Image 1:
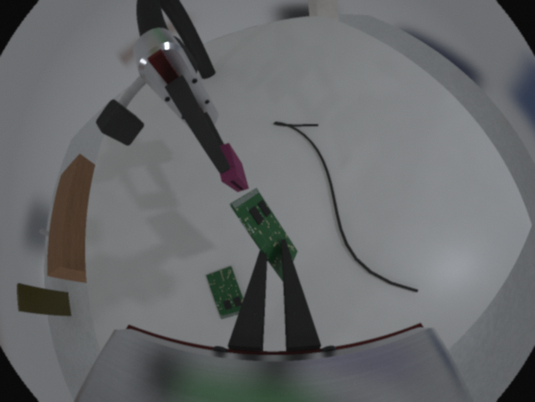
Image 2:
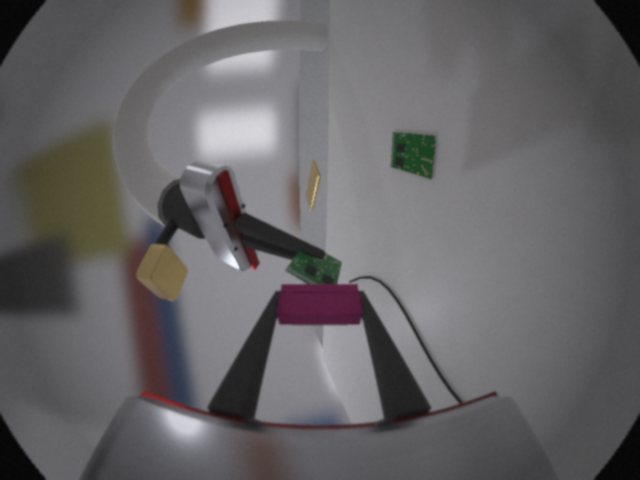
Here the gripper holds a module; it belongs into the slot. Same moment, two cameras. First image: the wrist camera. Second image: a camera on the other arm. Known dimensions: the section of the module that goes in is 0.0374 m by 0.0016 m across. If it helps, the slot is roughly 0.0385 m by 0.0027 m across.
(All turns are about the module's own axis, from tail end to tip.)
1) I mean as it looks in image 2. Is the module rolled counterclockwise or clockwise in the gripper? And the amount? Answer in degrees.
Clockwise, 22.7°

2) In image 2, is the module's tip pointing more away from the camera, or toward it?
Toward

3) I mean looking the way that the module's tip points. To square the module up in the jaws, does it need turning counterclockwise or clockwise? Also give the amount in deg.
Clockwise, 22.7°
